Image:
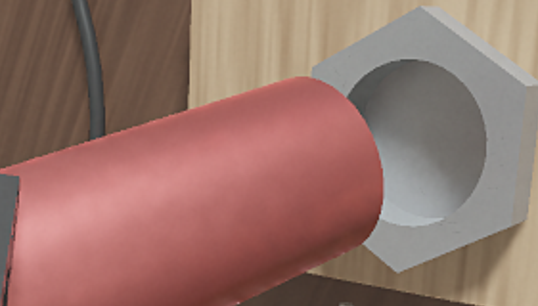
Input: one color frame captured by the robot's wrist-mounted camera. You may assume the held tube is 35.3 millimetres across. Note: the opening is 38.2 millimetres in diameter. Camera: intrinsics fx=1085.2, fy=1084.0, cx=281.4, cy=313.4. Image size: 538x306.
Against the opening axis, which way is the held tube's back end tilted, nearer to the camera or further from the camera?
Further
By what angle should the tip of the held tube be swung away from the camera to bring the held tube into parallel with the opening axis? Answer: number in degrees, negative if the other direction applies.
17.8
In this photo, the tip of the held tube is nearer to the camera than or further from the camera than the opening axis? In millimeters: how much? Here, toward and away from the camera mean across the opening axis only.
Nearer, 1 mm
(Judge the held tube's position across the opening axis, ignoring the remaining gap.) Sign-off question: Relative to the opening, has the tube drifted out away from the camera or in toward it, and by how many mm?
In toward the camera, 1 mm
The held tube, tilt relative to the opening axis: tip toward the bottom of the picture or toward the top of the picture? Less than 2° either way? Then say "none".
Up
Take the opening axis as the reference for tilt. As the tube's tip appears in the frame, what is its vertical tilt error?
Tip tilted up
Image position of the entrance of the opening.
[408, 144]
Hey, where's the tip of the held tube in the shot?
[315, 166]
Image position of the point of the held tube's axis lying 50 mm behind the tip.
[106, 249]
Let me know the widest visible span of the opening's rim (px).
167 px
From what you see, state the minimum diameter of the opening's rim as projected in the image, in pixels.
151 px
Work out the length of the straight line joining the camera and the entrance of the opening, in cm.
25.5 cm
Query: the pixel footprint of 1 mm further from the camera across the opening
4.0
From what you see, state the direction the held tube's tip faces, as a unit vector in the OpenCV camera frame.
[0.71, -0.36, 0.60]
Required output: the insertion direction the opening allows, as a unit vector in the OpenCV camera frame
[0.52, -0.21, 0.83]
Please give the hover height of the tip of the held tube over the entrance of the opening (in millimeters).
46 mm
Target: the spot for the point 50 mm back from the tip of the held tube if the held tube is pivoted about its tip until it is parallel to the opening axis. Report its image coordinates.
[158, 199]
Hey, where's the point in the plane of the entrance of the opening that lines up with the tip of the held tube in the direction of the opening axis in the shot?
[413, 146]
